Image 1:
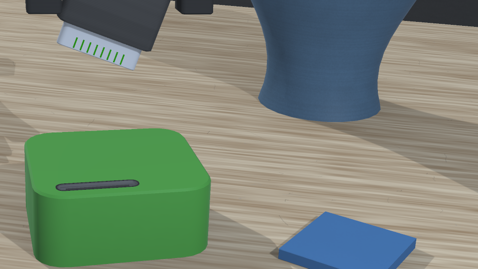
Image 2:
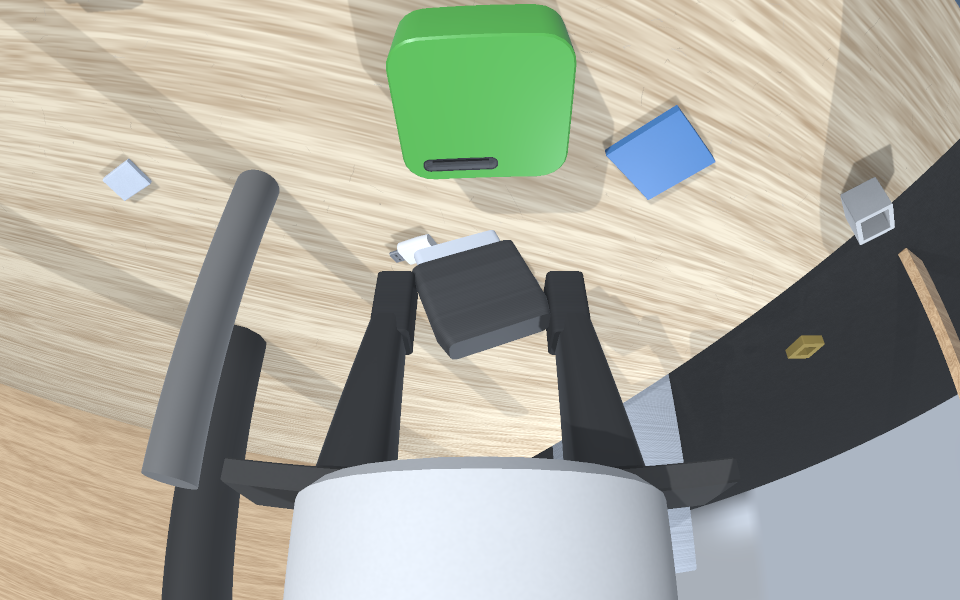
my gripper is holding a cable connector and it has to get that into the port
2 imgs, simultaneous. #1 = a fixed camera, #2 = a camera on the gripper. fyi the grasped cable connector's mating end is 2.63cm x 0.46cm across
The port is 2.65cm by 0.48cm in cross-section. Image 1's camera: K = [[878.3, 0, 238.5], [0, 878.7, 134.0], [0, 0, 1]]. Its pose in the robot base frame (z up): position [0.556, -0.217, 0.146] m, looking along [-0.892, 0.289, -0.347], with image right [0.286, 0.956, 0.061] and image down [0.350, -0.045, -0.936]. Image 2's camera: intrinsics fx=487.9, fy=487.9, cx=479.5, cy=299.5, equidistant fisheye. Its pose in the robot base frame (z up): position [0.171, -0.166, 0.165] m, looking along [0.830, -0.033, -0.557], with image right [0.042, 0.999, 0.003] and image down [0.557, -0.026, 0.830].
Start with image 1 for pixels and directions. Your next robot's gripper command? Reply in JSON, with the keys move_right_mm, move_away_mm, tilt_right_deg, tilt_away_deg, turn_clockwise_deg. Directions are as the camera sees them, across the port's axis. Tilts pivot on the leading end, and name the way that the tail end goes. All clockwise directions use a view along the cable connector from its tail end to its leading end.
{"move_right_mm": 1.0, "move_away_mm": -4.4, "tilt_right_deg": -20, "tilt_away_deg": -8, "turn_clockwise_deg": -2}
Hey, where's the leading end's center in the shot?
(95, 56)
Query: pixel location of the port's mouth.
(97, 185)
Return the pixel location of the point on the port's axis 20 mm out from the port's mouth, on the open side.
(98, 128)
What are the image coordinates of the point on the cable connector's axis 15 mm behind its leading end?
(112, 12)
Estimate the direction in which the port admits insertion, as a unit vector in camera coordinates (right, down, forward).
[-0.06, 0.94, 0.35]
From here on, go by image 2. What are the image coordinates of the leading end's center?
(455, 244)
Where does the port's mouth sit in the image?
(460, 164)
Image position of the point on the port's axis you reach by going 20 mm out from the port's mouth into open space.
(459, 201)
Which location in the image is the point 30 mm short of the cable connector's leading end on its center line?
(491, 317)
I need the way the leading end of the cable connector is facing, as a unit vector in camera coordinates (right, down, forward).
[-0.36, -0.72, 0.60]
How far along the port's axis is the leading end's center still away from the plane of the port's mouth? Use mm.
43 mm
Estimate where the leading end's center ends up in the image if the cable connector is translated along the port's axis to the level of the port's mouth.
(458, 155)
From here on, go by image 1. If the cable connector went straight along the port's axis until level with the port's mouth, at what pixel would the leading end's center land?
(95, 179)
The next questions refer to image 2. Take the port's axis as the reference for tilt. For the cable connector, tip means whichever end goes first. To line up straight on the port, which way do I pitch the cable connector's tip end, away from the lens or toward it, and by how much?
Toward the lens, 7°
